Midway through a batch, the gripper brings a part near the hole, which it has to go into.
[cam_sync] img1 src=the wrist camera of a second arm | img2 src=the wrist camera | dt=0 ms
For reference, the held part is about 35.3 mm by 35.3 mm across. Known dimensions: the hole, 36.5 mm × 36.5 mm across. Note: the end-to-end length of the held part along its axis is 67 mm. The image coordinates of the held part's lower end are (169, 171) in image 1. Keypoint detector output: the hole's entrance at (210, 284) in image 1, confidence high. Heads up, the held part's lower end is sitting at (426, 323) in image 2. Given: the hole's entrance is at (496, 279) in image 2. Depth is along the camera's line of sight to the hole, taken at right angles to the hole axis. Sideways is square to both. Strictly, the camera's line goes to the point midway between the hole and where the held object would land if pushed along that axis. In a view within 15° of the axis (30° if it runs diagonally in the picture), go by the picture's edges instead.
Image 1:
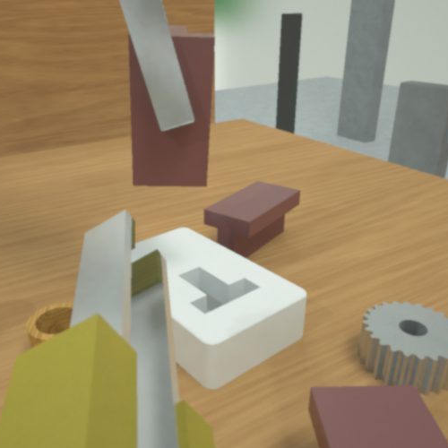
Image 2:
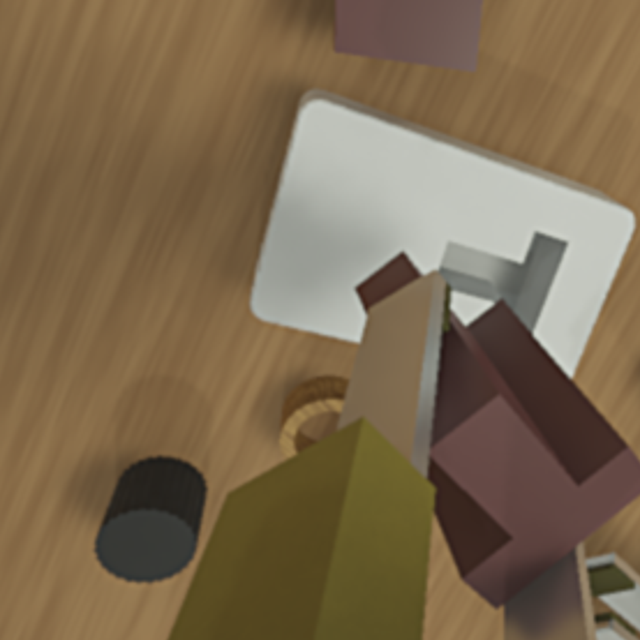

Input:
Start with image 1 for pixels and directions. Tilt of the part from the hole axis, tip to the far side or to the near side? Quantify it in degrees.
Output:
Far side, 5°
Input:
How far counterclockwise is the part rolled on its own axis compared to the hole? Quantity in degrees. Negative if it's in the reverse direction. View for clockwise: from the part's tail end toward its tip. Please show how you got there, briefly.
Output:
Across its tip, its midline runs from (135, 171) to (204, 172)
Matched to the hole, that would run from (140, 179) to (196, 164)
So it's rolled about 35° clockwise
So: -35
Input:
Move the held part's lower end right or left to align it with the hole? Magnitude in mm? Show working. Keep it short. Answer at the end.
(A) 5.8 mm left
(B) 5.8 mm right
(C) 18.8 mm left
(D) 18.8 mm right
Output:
Tip at (169, 171), hole at (210, 284)
Gap along the axis ≈ 53.6 mm
Pushed straight in, it lands at (174, 263)
Its miss has a component of 35.0 px left
Scale that way ≈ 1.86 px/mm
Offset = 35.0 / 1.86 = 18.8 mm
So: D
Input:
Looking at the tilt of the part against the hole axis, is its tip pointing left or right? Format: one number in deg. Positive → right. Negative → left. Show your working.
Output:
Tip at (169, 171)
50 mm back along its center line: (171, 70)
If it were straight, that would be at (164, 68)
The difference has a component of 6.6 px right
At about 2.17 px/mm, that's 6.6 / 2.17 = 3.0 mm
Its tail end leans asin(3.0 / 50) = 3° that way, so its tip points left
So: -3
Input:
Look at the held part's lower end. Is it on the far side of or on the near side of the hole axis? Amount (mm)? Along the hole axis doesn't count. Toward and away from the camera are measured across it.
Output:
Far side, 23.5 mm
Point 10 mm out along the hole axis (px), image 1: (209, 267)
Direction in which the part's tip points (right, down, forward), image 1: [-0.03, 0.86, 0.51]
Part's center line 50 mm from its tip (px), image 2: (492, 435)
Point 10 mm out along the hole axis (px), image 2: (503, 290)
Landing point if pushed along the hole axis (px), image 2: (400, 255)
